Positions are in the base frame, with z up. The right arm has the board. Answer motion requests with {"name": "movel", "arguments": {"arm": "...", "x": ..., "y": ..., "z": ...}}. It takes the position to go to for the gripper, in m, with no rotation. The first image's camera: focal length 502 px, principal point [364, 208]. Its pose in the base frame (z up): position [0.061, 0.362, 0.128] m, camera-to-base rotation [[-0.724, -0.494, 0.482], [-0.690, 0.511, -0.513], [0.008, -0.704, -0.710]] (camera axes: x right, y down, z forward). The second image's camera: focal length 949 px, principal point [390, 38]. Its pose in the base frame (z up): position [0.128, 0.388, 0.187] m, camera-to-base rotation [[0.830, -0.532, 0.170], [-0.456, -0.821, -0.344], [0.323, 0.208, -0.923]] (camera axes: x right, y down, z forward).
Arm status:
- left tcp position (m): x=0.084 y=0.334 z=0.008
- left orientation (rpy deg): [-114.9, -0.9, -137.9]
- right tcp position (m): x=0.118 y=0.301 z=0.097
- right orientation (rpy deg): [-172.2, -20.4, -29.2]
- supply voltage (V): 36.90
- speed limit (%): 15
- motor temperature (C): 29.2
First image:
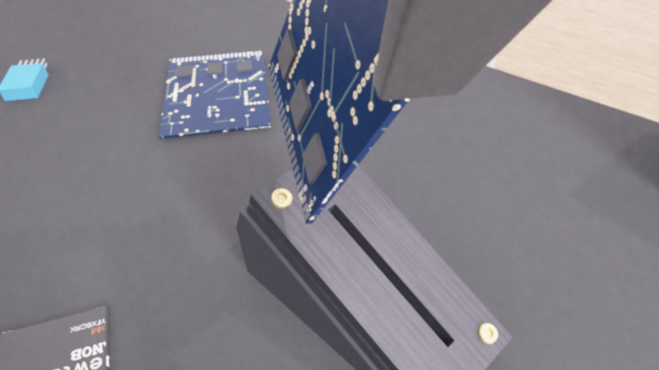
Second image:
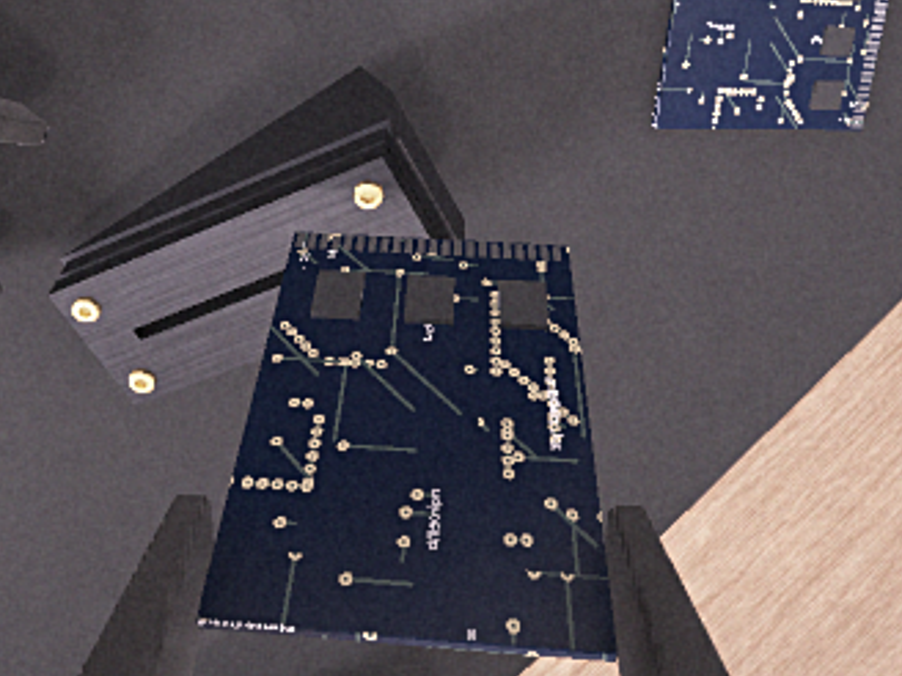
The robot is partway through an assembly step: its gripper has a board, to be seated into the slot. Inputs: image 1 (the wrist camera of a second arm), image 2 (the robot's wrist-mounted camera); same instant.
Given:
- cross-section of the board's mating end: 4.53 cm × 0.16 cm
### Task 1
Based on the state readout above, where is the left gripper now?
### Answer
x=0.084 y=0.334 z=0.008

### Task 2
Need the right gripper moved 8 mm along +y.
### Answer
{"name": "movel", "arguments": {"arm": "right", "x": 0.118, "y": 0.309, "z": 0.097}}

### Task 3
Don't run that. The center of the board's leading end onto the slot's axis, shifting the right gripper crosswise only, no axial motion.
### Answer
{"name": "movel", "arguments": {"arm": "right", "x": 0.081, "y": 0.299, "z": 0.080}}
